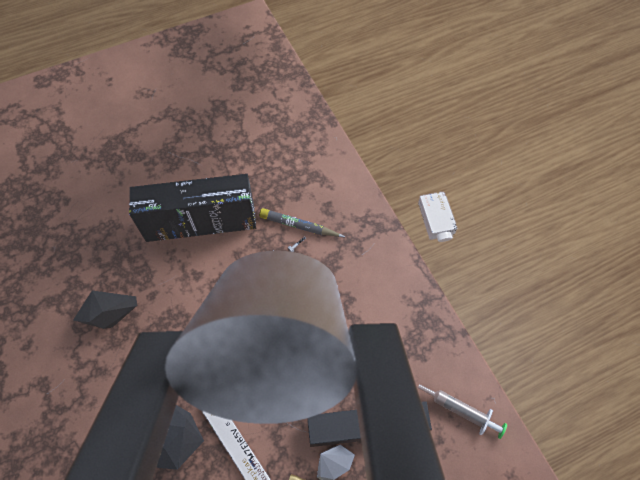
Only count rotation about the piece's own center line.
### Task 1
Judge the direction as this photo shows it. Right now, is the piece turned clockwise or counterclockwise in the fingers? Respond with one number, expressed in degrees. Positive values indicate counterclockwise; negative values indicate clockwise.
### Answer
-4
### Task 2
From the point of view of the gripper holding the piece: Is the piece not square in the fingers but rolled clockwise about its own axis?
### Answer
yes
